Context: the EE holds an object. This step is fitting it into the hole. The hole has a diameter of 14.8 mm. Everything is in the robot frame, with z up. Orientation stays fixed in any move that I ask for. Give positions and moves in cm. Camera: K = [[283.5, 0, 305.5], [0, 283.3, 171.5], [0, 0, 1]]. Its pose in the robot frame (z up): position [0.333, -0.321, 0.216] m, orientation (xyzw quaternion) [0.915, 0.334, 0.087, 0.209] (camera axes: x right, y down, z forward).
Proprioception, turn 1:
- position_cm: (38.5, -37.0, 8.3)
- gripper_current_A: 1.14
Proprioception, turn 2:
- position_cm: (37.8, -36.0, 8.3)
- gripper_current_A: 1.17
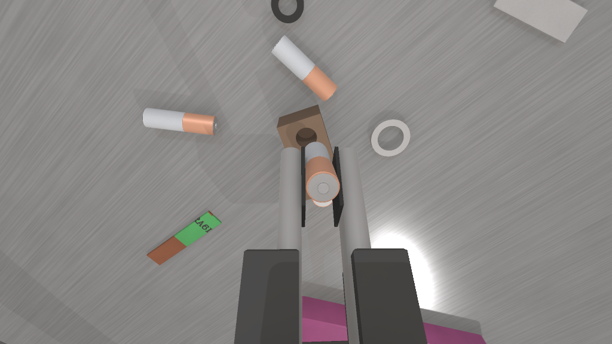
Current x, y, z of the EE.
(37.8, -36.0, 8.3)

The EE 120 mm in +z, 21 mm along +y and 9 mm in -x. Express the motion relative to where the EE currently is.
(-0.9, 2.1, 12.0)

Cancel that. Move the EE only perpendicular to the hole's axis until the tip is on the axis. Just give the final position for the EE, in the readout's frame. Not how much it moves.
(37.6, -36.5, 8.3)
